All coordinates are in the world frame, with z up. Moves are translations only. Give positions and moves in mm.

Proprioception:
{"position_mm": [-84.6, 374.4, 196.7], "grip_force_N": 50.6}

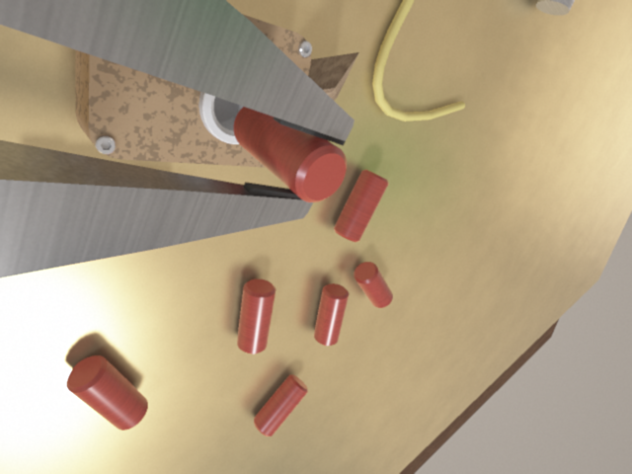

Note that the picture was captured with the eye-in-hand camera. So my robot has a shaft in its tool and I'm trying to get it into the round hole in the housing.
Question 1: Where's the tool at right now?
[-84.6, 374.4, 196.7]
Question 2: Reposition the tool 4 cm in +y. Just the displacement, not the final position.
[0.0, 40.0, 0.0]
